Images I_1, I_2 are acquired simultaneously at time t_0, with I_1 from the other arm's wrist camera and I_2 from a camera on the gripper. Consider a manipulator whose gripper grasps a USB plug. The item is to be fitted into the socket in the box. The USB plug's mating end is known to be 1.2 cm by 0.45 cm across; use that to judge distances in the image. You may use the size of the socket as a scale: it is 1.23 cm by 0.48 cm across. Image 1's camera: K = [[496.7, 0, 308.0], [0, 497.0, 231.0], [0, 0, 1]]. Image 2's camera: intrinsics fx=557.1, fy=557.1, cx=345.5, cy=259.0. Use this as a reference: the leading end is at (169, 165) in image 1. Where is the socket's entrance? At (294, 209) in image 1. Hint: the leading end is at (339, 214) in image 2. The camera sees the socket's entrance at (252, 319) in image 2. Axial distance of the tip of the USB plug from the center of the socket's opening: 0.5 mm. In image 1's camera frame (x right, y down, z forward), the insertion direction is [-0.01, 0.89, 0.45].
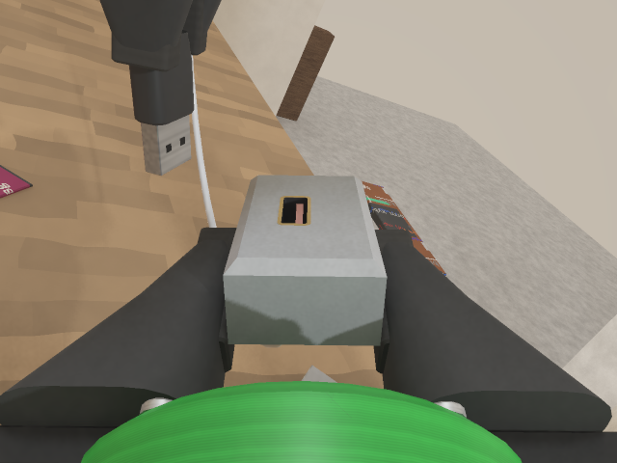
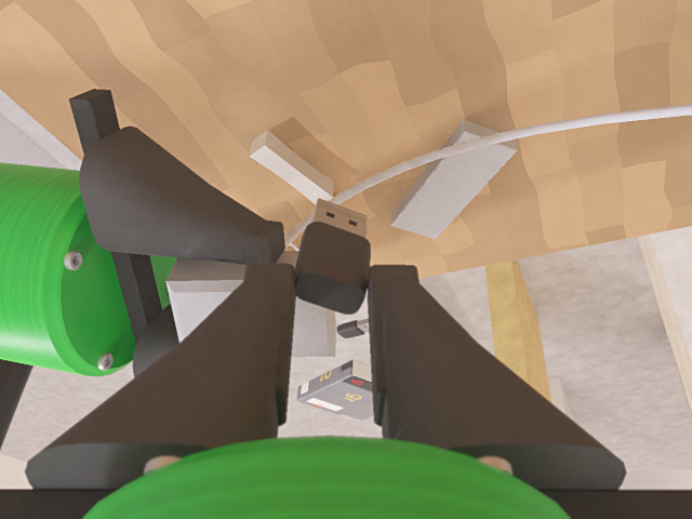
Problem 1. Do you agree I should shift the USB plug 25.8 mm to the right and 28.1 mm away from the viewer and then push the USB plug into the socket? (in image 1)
Not yet. That move goes the wrong way. Tilt the USB plug's back end 3 deg to the left and 4 deg away from the viewer, pivoting on its leading end. Roll it 22 deg anticlockwise, as seen from its back end. Shift the USB plug 25.8 mm to the right and 28.1 mm toward the viewer. Then push it straight in.
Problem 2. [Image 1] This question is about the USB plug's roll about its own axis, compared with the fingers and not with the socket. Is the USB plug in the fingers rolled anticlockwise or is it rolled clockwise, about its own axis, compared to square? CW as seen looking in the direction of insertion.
clockwise
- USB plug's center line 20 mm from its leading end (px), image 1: (162, 79)
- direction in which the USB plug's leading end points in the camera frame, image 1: [-0.07, 0.86, 0.51]
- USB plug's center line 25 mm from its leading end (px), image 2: (331, 279)
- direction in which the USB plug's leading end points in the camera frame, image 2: [0.05, -0.57, 0.82]
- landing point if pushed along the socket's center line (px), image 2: (339, 213)
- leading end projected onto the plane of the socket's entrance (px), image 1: (169, 167)
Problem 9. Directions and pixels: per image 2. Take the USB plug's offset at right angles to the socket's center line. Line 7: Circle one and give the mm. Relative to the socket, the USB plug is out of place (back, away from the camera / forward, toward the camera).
Forward, toward the camera, 33.9 mm
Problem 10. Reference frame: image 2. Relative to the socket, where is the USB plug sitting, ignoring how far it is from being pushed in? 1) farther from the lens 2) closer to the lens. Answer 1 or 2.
2
